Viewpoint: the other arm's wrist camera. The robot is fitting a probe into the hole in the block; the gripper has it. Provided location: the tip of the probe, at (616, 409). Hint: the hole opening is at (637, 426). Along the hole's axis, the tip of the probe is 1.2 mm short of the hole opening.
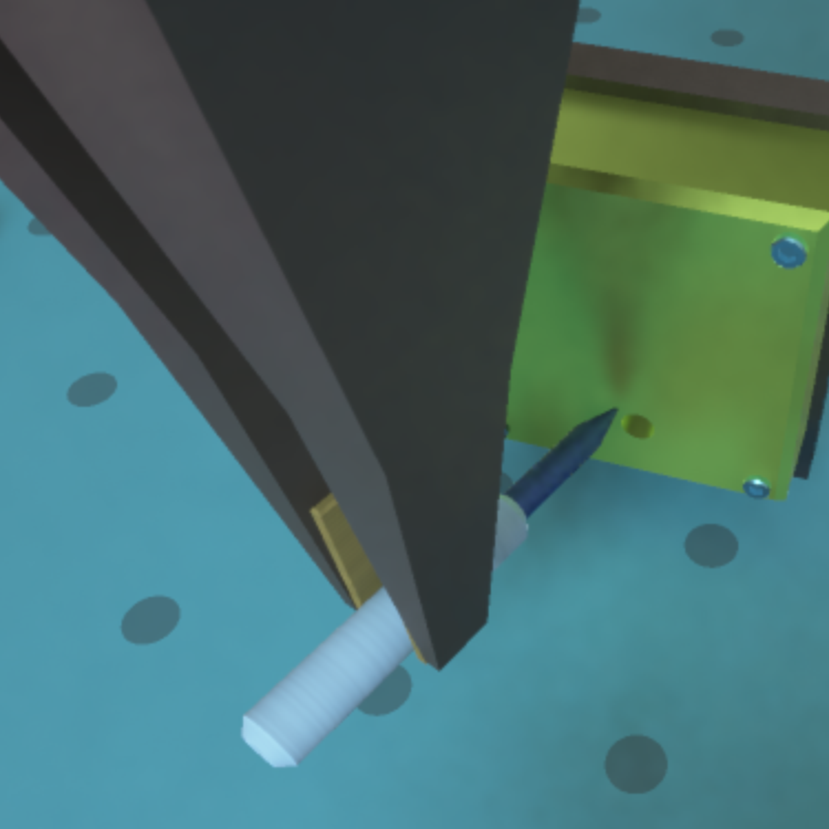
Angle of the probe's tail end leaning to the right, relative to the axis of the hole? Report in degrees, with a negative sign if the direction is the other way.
-19.0
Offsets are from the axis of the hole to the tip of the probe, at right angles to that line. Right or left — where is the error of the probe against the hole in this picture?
Left
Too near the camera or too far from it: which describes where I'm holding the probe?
Too near the camera.
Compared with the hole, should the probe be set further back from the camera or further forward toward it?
Further back
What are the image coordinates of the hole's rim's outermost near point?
(642, 416)
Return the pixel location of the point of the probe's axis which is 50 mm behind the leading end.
(419, 597)
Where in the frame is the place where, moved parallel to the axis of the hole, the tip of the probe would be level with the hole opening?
(618, 404)
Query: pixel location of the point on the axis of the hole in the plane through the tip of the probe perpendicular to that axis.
(635, 431)
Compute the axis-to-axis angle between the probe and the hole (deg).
19.8 degrees
